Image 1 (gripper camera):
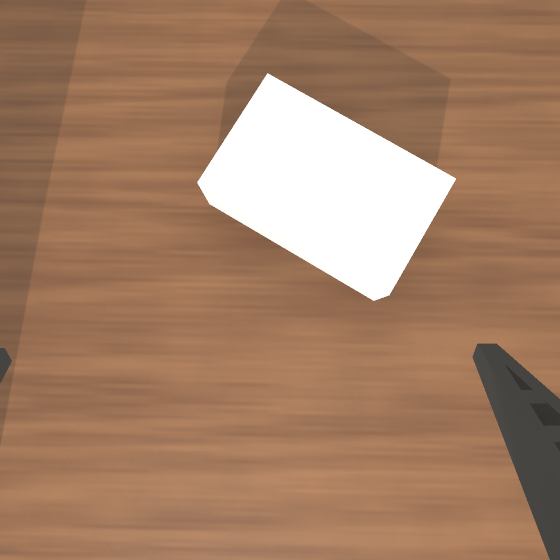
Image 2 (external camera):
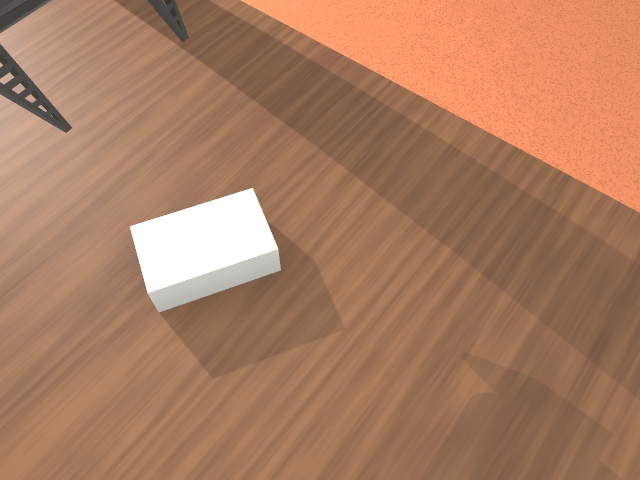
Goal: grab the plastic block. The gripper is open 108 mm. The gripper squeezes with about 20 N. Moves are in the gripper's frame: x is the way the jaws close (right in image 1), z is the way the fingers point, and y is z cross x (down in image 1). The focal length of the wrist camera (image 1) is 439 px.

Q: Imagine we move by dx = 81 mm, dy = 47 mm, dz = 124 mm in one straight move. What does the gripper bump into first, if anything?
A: The plastic block
